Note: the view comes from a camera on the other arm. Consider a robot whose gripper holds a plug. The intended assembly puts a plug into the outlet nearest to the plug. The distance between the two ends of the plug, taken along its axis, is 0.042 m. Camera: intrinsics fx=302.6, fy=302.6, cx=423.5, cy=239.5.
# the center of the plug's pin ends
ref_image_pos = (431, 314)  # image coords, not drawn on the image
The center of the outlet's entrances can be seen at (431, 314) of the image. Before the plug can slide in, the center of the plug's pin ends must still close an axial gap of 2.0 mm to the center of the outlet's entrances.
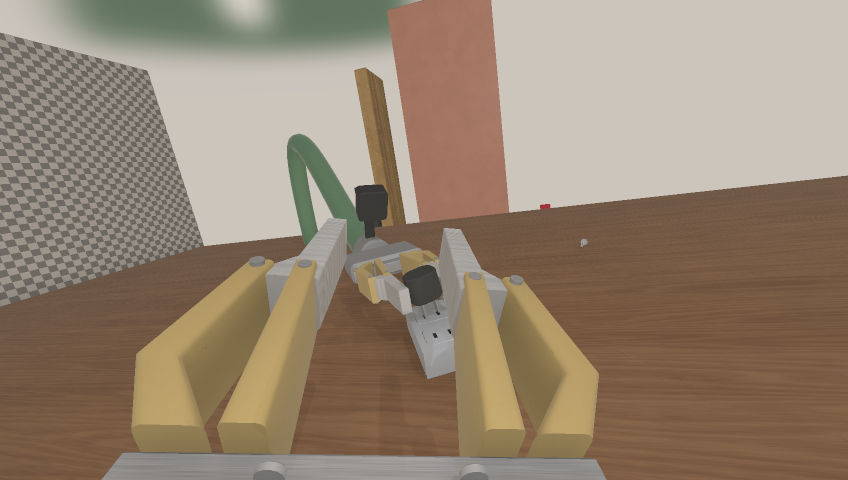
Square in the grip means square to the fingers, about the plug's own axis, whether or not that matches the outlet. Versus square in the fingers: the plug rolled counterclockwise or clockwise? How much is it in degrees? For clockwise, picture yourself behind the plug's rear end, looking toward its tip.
Can't tell exactly from this view: probably between 17 degrees clockwise and 13 degrees counterclockwise. A closer look or another angle would help.

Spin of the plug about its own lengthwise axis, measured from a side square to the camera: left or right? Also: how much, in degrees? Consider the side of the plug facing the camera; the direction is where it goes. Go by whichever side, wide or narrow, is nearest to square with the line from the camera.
Can't tell exactly from this view: probably between 4 degrees right and 34 degrees right. A closer look or another angle would help.

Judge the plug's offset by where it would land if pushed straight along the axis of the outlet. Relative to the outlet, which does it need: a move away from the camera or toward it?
away

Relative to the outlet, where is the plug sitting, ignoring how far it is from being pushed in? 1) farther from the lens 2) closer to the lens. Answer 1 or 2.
2

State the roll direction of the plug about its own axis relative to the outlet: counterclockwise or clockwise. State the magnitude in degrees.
Can't tell exactly from this view: probably between 8 degrees clockwise and 22 degrees counterclockwise. A closer look or another angle would help.

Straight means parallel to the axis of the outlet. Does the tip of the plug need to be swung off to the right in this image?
No.

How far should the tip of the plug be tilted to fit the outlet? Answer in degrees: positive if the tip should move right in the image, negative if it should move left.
-8°

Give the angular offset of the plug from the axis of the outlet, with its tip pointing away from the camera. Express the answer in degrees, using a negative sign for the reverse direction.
+2

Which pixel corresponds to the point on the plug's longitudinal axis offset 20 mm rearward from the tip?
(425, 294)

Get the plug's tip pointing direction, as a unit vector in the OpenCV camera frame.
[0.28, 0.92, 0.26]

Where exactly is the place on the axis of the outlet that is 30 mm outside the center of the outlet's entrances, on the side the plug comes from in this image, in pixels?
(426, 284)

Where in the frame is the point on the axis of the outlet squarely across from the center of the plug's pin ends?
(431, 312)
